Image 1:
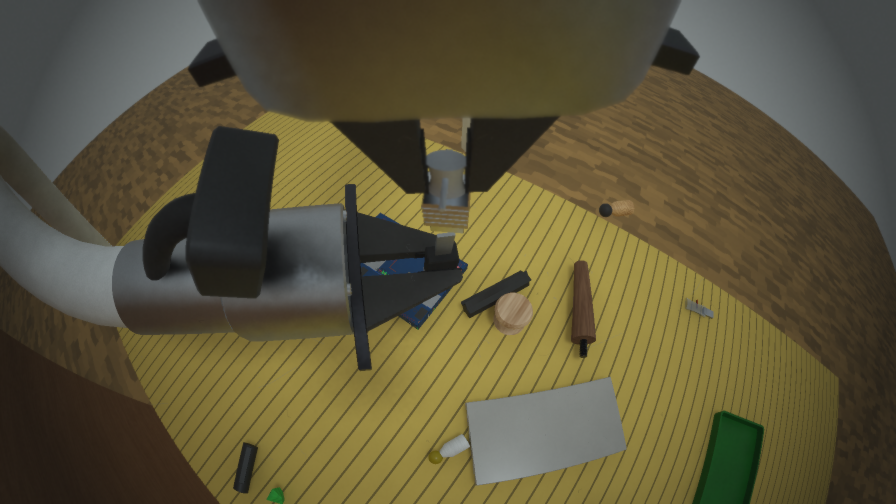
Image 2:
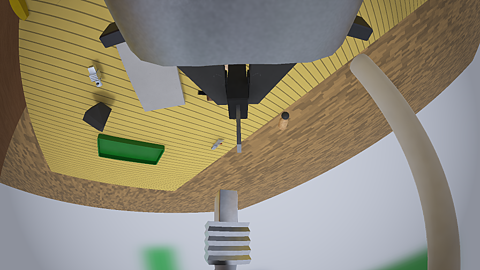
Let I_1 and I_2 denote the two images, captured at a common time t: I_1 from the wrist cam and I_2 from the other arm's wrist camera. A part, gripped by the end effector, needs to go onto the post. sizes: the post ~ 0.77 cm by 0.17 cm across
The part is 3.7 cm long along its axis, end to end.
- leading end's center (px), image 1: (447,225)
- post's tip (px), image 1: (446,234)
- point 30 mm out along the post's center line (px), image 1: (454,194)
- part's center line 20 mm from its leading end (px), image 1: (447,194)
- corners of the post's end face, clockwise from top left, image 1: (436,233), (454,231), (455,235), (437,237)
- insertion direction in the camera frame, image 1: [-0.10, 0.39, 0.92]
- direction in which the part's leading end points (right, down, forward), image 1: [0.01, 0.37, 0.93]
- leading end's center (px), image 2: (225,194)
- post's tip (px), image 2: (239,148)
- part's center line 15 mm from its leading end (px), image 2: (225,237)
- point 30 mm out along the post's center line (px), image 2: (241,227)
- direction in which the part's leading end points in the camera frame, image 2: [-0.02, -0.82, 0.57]
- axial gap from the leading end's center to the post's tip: 18.2 mm
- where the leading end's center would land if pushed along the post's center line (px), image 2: (225,146)
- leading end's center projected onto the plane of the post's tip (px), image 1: (443,246)
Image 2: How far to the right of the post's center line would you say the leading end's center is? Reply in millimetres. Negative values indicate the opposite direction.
-5.3
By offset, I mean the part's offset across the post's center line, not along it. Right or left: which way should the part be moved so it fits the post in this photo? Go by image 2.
right
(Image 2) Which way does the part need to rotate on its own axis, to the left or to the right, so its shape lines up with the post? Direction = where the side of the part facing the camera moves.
left
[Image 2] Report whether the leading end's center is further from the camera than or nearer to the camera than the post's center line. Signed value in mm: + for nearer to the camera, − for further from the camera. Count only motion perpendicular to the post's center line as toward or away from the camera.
+1.8
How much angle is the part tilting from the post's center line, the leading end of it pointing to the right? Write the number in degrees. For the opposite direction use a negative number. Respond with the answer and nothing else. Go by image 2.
+0.5
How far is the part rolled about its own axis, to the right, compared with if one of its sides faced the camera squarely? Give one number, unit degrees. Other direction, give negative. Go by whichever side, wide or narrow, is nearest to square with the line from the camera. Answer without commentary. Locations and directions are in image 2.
+10.3
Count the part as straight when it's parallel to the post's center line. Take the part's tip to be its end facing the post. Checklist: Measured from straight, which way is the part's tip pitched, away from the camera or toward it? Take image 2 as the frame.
The tip is pitched 6.2° away from the camera.
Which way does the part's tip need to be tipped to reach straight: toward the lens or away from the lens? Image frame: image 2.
Toward the lens, by 6.2°.
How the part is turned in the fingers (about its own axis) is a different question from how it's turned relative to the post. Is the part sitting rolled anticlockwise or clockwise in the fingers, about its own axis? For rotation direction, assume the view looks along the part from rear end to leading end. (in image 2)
clockwise
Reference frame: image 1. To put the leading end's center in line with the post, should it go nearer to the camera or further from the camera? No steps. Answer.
further
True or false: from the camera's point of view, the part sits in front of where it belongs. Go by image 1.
True
